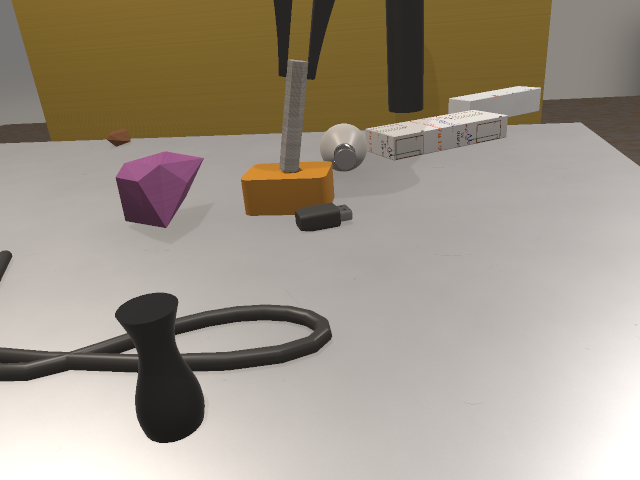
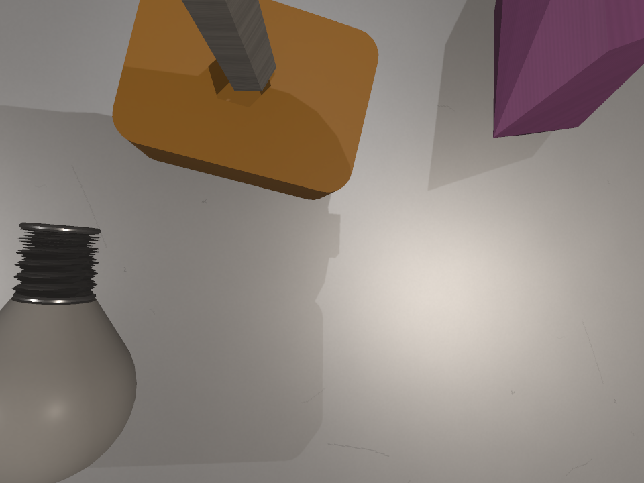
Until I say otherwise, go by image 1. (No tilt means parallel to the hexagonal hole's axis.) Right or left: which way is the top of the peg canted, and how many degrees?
Right, 10 degrees

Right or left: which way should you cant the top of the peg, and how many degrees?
Left, 10 degrees

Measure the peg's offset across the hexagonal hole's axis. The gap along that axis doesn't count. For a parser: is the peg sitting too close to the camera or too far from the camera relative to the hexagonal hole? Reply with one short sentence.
It is too close to the camera.

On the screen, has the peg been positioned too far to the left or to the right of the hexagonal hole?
It has been positioned too far to the left.

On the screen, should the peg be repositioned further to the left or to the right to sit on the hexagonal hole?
It should be repositioned further to the right.
